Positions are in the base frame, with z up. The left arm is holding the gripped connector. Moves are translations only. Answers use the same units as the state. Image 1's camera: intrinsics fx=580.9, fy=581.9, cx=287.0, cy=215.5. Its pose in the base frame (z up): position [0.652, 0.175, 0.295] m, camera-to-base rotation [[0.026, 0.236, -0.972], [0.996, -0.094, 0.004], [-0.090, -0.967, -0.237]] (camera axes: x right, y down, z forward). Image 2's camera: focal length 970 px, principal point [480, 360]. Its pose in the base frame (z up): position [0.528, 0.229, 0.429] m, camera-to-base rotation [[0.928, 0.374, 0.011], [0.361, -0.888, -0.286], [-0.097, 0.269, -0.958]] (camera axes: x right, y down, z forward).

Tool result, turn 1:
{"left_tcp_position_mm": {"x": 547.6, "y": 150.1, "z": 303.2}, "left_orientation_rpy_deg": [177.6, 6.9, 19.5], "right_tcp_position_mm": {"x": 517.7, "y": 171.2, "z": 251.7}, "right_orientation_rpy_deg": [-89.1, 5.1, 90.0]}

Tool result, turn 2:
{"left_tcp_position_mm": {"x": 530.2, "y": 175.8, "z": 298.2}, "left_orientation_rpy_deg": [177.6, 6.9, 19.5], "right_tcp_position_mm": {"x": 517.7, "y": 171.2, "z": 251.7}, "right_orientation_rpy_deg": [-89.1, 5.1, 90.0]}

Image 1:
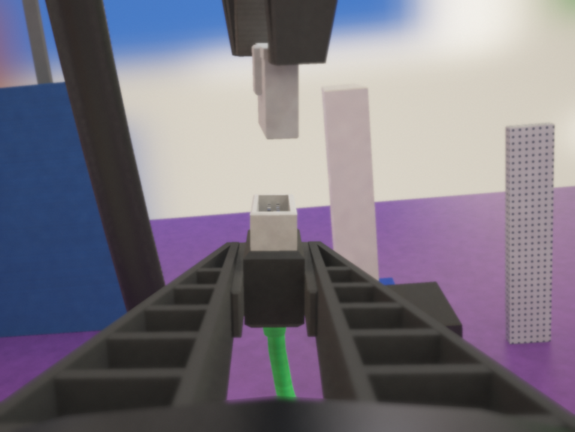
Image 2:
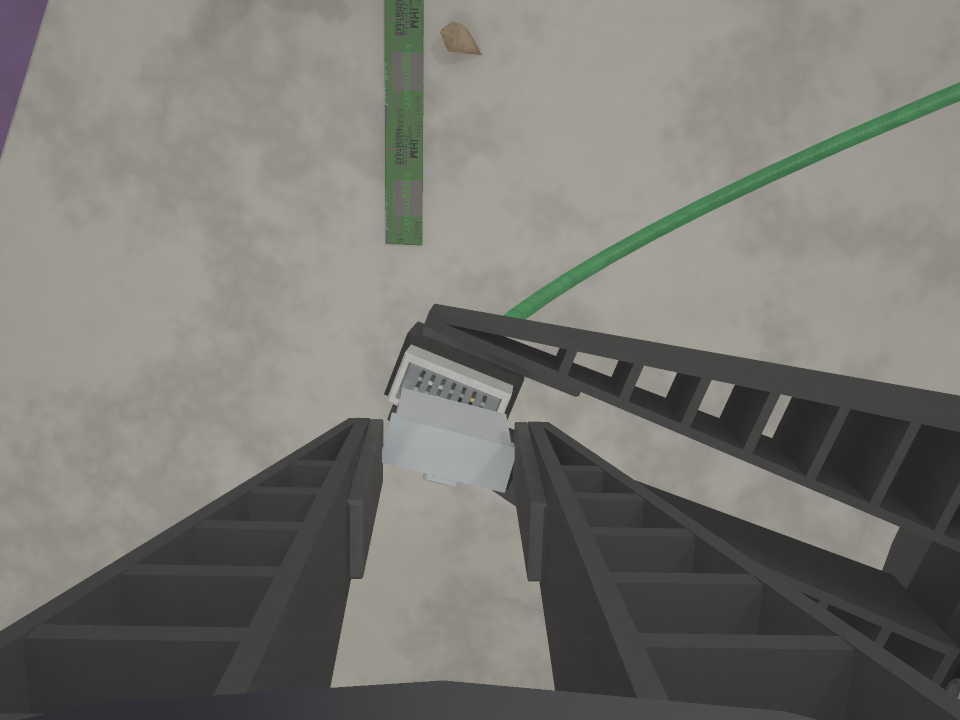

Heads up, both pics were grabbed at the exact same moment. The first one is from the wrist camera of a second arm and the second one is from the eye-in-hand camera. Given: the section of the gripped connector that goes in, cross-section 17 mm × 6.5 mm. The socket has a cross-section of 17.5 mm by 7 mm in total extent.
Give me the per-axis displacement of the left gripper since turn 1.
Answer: {"x": -17.4, "y": 25.7, "z": -5.0}
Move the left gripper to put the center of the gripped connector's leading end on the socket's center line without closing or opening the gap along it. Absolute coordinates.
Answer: {"x": 528.7, "y": 174.9, "z": 298.3}
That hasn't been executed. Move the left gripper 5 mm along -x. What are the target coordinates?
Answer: {"x": 525.2, "y": 175.8, "z": 298.2}
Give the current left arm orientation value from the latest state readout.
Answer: [177.6, 6.9, 19.5]
